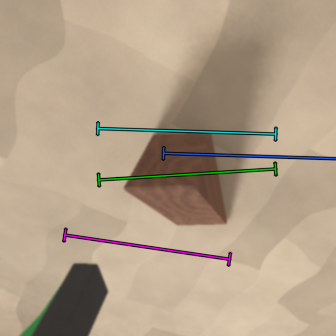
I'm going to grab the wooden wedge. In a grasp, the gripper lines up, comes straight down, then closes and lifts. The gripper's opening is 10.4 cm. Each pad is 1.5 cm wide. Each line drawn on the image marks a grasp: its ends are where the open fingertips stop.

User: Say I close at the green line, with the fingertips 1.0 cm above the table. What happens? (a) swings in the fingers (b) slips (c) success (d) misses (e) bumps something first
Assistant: c
